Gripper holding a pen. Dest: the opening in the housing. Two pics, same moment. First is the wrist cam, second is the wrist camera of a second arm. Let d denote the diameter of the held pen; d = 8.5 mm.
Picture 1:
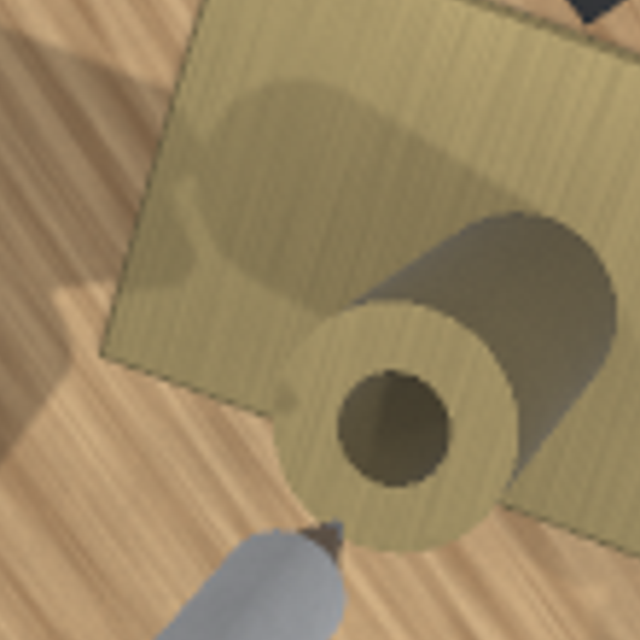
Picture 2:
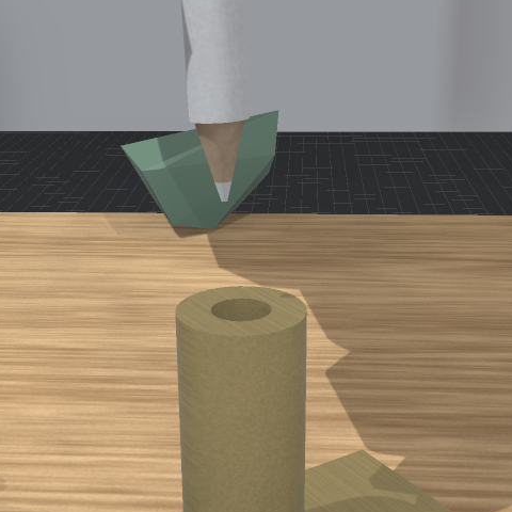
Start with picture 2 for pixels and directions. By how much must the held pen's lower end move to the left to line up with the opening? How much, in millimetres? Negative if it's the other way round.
-2.2
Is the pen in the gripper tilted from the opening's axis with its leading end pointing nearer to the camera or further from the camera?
nearer
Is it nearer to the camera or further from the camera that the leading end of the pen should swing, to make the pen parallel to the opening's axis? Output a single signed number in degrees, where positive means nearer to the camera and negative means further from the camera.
-4
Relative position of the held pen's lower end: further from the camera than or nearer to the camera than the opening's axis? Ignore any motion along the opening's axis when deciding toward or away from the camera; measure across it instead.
further
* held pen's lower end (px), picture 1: (337, 525)
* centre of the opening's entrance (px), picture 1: (393, 429)
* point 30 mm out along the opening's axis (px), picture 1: (272, 547)
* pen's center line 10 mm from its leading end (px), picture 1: (292, 580)
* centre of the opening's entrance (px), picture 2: (241, 309)
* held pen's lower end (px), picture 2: (224, 201)
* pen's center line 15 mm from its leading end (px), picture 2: (218, 96)
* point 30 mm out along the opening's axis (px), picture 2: (238, 109)
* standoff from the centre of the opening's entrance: 16.4 mm
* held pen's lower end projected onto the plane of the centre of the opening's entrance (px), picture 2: (226, 305)
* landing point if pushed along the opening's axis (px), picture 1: (397, 463)
